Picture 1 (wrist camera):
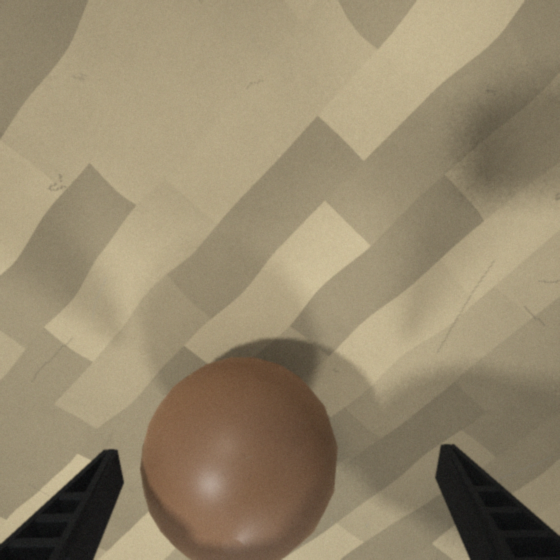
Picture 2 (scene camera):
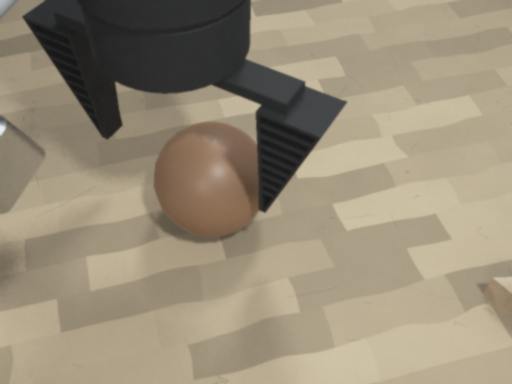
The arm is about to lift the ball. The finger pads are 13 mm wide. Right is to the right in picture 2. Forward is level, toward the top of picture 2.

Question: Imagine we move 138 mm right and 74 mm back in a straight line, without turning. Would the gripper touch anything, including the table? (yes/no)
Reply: yes
